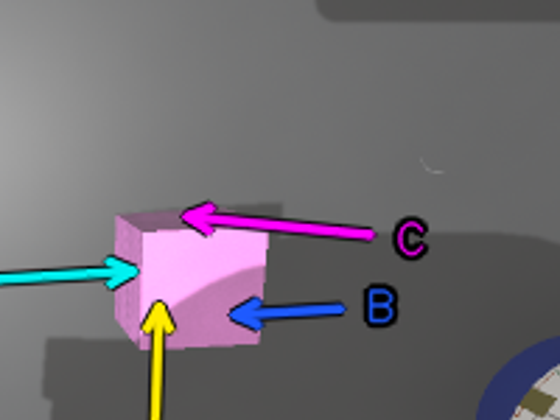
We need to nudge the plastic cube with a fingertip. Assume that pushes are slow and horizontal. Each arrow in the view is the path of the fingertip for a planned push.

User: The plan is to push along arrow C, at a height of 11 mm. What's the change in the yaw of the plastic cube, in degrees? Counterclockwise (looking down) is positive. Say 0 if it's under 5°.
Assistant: 28
